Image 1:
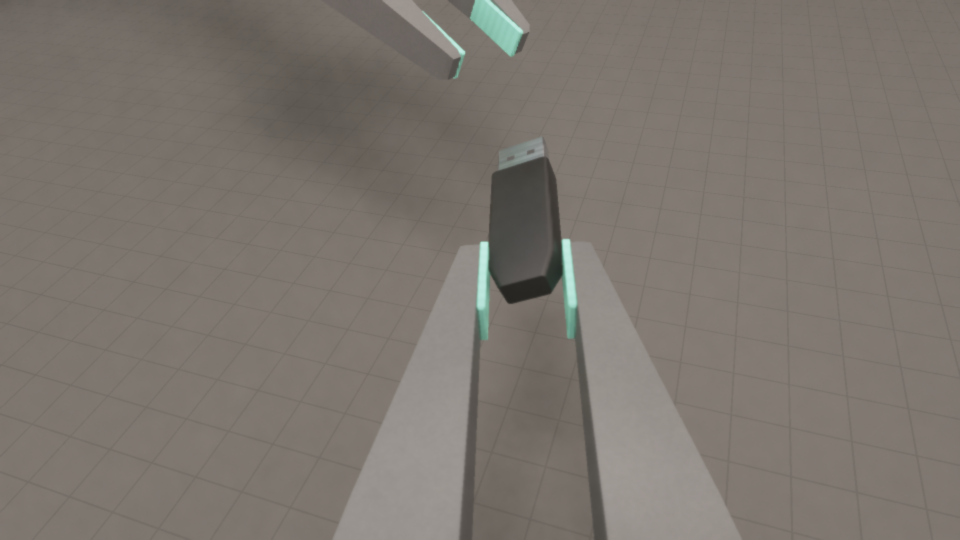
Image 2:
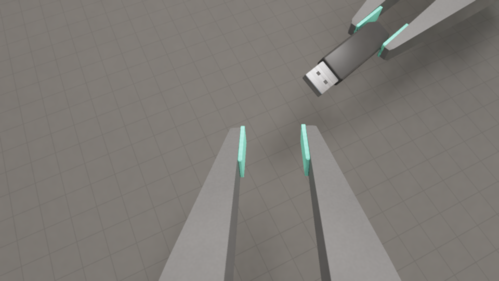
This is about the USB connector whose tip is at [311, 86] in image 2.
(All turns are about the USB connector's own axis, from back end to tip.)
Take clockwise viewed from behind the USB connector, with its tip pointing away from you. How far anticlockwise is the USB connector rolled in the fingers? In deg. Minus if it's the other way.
18
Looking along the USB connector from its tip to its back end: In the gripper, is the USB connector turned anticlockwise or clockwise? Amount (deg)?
clockwise, 18°
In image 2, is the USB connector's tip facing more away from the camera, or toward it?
toward
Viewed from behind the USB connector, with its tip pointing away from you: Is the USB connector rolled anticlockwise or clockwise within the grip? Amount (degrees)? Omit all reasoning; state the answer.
anticlockwise, 18°
